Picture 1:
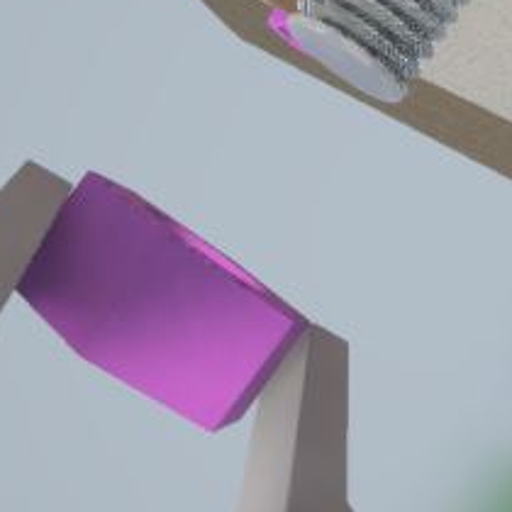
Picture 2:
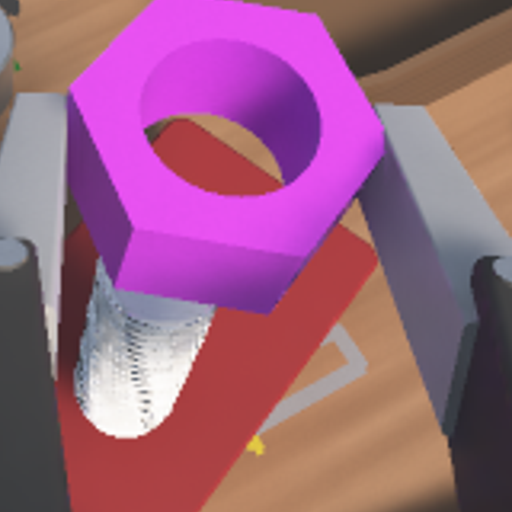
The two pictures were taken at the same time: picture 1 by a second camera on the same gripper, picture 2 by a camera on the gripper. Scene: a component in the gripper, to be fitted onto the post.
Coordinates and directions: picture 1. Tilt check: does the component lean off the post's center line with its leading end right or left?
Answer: Right
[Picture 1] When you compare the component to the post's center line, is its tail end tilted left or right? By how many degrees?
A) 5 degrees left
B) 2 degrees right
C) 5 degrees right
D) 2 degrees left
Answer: D
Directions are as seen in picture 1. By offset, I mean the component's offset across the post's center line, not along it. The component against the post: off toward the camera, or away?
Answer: toward the camera
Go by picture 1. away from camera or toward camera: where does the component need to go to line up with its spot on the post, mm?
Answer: away from camera, 2.3 mm
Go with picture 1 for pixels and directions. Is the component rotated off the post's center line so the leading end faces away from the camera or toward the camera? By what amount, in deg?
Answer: Toward, 1 degree
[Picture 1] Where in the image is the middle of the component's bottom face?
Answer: x=208, y=250
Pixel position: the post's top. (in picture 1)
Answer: x=342, y=64
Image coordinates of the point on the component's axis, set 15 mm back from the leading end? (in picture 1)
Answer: x=139, y=341
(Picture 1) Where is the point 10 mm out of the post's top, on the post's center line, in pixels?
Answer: x=301, y=122
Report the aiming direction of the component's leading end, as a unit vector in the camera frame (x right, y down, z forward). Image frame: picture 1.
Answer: [0.59, -0.80, 0.09]
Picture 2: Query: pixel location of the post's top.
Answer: x=164, y=263
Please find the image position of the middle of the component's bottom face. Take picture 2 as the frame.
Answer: x=202, y=184
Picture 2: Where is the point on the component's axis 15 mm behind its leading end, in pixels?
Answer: x=227, y=124
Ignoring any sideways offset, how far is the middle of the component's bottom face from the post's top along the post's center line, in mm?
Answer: 31.7 mm
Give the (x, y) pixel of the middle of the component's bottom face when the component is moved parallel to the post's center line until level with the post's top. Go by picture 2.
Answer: x=170, y=278
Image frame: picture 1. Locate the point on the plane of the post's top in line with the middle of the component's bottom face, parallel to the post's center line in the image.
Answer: x=341, y=59
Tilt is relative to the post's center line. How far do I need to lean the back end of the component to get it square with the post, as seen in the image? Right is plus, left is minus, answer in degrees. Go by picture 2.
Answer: -2°
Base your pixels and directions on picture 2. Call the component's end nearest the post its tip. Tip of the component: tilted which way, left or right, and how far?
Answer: 2° to the left
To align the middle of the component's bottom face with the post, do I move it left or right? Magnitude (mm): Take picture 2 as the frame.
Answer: Left, 1.5 mm
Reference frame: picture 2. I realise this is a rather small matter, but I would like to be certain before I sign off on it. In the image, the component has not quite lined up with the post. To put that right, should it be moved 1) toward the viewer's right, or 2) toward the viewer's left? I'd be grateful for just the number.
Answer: 2
